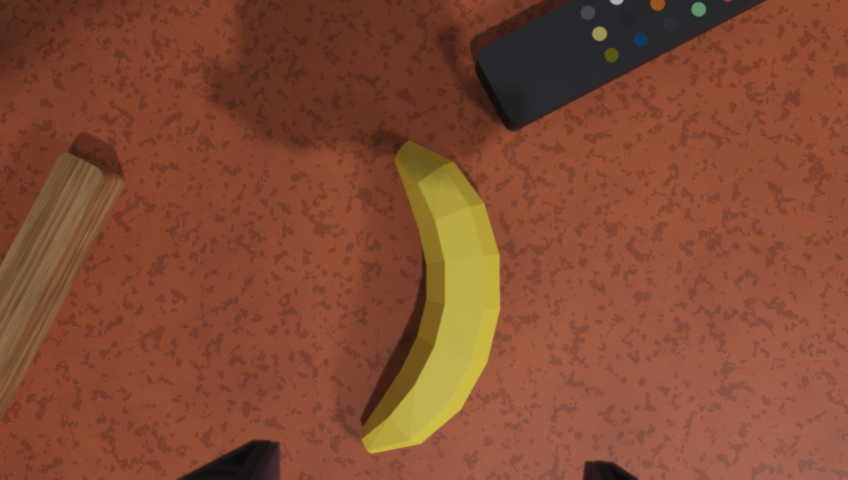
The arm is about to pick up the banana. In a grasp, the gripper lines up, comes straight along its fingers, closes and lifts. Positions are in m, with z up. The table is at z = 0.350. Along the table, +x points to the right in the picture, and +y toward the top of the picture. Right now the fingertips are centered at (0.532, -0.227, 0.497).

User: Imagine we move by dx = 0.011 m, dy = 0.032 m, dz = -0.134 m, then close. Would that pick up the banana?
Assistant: Yes.

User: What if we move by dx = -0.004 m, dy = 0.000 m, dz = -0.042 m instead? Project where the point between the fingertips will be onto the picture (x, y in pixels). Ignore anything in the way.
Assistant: (419, 421)

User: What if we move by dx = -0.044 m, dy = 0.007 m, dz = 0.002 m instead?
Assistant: (243, 439)

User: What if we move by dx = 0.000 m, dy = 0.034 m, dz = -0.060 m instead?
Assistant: (433, 308)

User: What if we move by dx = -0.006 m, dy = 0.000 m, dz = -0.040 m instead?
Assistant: (412, 422)

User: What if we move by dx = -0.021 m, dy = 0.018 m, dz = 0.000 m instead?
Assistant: (341, 390)

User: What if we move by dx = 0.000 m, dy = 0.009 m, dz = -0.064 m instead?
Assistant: (433, 379)

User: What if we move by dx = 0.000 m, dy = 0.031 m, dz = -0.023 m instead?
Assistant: (430, 327)
